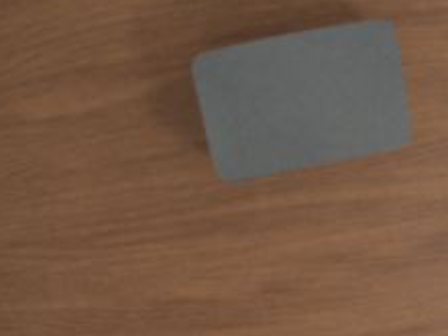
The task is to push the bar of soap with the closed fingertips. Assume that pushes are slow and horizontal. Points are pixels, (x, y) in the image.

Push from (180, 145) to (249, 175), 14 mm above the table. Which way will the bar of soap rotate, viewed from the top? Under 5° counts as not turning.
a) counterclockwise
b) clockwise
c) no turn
a
